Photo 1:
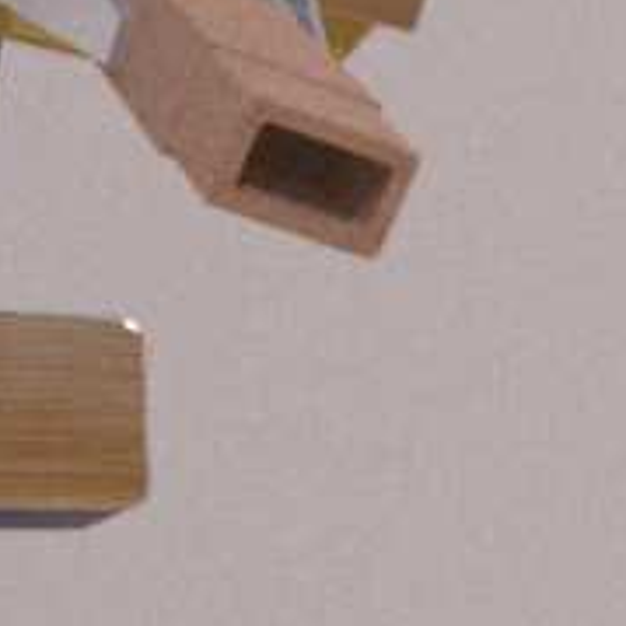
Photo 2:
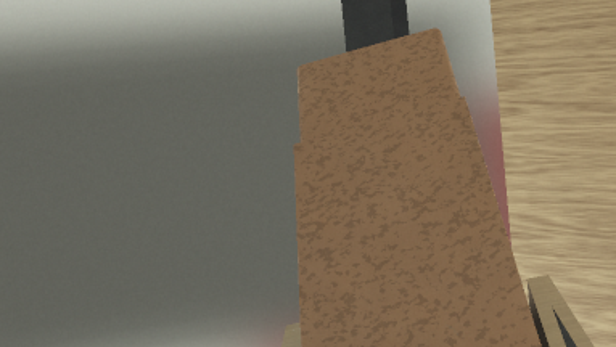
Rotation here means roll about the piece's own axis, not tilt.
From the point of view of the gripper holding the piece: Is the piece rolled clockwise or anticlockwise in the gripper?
Anticlockwise
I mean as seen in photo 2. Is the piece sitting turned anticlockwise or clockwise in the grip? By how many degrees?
Anticlockwise, 7°
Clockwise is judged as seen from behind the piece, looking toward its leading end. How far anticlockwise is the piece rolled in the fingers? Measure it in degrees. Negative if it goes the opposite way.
+7
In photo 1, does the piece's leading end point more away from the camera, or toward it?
Toward
